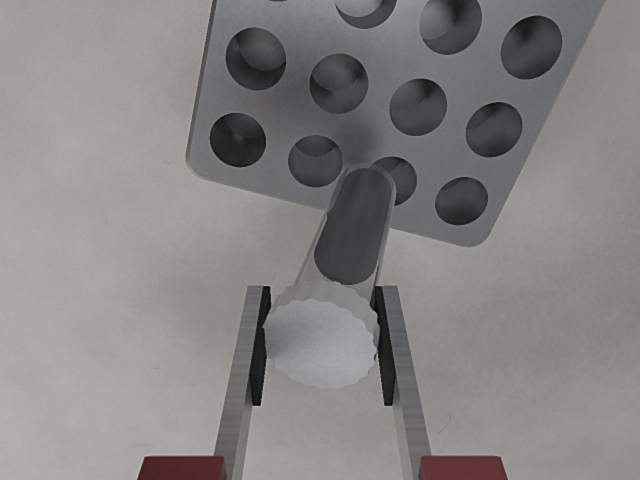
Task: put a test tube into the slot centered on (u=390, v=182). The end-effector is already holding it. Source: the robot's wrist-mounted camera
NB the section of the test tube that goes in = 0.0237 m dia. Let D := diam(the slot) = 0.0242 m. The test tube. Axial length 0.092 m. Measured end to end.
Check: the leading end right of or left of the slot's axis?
Left

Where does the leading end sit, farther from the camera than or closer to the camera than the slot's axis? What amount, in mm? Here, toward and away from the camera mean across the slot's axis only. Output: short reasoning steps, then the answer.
Leading end at (366, 190), slot at (390, 182)
Gap along the axis ≈ 27.5 mm
Pushed straight in, it lands at (361, 165)
Its miss has a component of 24.0 px closer to the camera
Scale that way ≈ 2.1 px/mm
Offset = 24.0 / 2.1 = 11.4 mm
=> Closer, 11.4 mm

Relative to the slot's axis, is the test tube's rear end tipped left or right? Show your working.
Leading end at (366, 190)
50 mm back along its center line: (345, 257)
If it were straight, that would be at (379, 252)
The difference has a component of 34.0 px left
At about 3.17 px/mm, that's 34.0 / 3.17 = 10.7 mm
Its rear end leans asin(10.7 / 50) = 12° that way, so its leading end points right
=> Left
